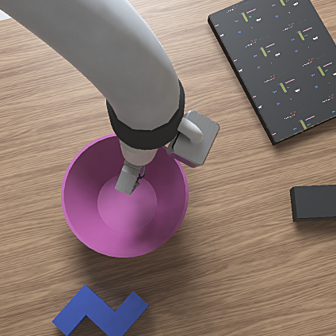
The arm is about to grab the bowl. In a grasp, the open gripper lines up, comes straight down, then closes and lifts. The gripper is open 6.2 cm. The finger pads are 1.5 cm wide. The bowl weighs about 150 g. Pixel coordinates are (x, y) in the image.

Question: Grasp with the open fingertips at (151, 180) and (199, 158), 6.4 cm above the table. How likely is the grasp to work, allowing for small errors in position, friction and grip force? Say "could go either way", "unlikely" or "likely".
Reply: unlikely
